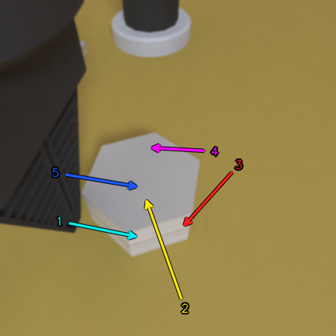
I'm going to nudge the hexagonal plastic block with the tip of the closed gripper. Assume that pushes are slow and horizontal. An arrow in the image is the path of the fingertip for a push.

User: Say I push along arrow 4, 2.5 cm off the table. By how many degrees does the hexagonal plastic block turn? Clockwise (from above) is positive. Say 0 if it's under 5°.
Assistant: -24
